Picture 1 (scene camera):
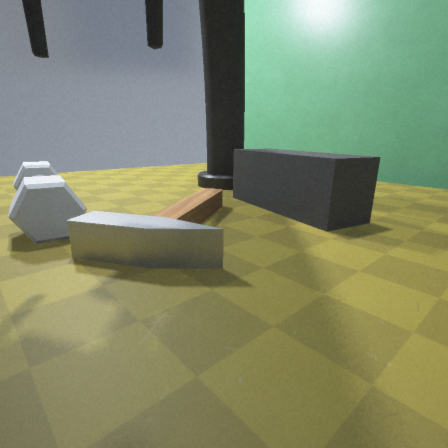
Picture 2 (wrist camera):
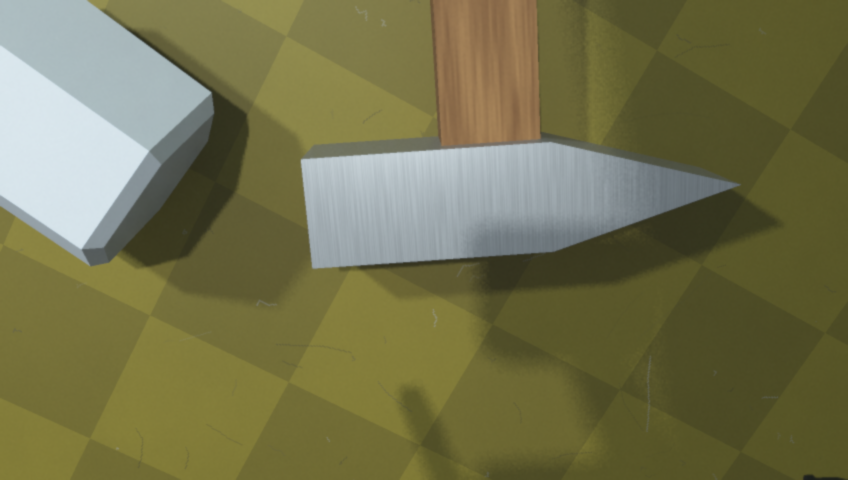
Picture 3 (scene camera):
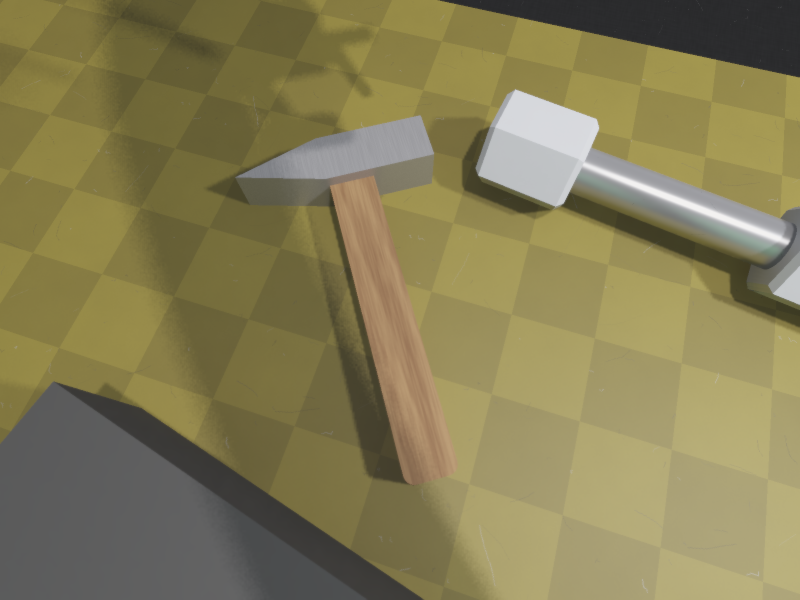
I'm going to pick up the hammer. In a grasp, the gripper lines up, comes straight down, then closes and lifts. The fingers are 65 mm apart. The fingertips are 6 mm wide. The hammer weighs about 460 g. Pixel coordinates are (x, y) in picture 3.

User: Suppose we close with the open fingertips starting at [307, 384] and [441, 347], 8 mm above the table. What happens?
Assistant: It swings in the fingers, since they grip too far from its center of mass.
